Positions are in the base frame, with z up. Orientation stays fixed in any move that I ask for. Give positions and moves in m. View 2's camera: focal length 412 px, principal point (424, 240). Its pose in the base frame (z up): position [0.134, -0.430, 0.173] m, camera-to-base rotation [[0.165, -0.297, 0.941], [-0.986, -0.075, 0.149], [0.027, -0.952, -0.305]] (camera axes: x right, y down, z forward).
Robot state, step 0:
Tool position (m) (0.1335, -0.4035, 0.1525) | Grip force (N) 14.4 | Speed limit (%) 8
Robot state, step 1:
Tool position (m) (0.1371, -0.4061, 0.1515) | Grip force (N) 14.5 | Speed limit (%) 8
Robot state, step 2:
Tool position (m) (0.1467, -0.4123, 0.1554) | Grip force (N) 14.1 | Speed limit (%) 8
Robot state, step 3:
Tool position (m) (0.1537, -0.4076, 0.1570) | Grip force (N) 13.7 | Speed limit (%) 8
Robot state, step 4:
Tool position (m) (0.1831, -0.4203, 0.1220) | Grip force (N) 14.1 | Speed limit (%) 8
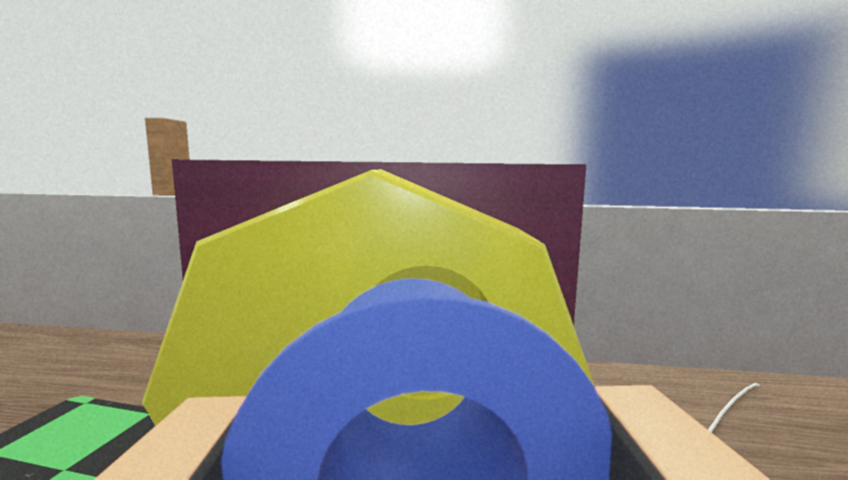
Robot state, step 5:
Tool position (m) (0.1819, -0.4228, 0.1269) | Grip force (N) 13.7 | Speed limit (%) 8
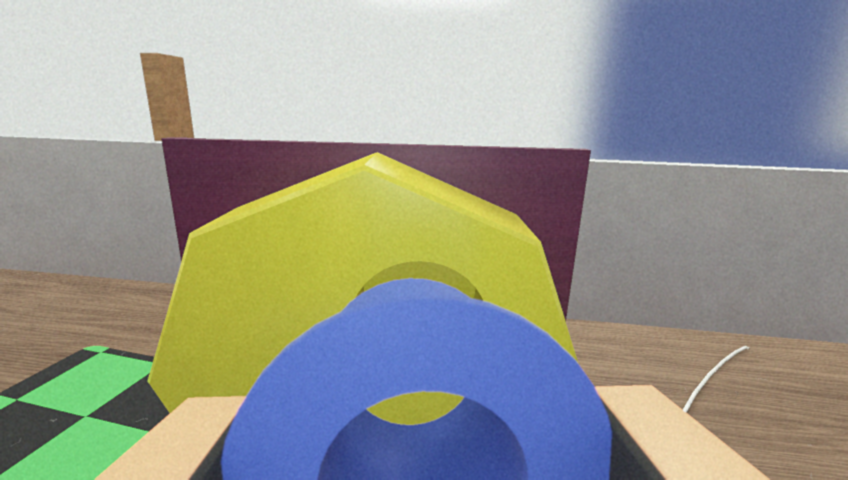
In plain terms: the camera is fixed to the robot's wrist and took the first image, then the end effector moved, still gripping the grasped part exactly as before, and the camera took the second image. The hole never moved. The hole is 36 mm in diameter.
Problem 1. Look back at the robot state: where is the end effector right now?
(0.1819, -0.4228, 0.1269)
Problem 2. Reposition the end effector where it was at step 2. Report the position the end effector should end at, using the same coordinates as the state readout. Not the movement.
(0.1467, -0.4123, 0.1554)
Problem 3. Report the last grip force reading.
13.7 N
